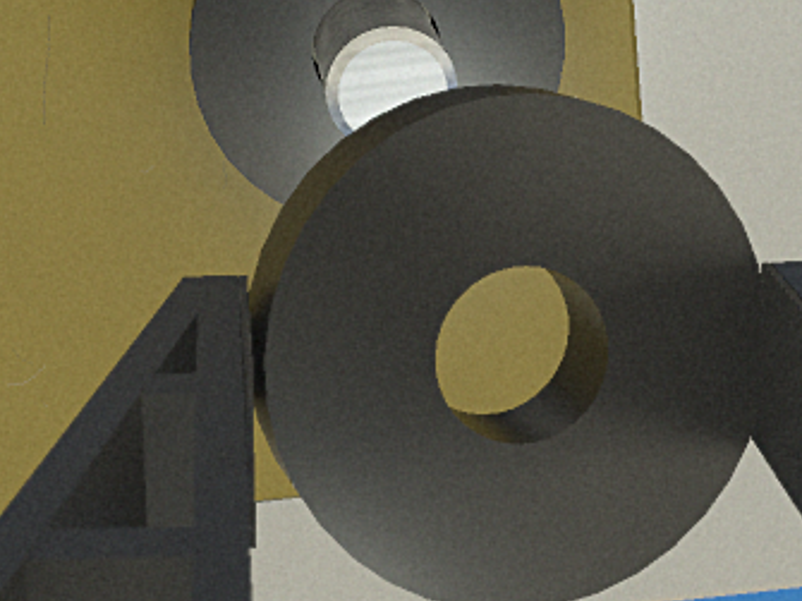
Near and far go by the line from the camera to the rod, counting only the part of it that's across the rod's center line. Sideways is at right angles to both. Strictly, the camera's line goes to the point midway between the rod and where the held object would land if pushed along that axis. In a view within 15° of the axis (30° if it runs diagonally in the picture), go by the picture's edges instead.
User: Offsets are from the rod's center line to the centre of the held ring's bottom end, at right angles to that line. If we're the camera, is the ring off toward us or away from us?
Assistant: away from us
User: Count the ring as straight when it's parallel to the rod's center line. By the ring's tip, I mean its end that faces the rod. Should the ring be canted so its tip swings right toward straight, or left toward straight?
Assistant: Right
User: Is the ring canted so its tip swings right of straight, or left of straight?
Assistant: Left
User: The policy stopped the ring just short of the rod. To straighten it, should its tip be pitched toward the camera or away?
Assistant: Its tip should be pitched toward the camera.
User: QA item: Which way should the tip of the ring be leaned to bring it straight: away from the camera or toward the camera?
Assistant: The tip should be leaned 6° toward the camera.
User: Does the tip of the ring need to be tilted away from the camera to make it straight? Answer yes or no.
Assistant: no
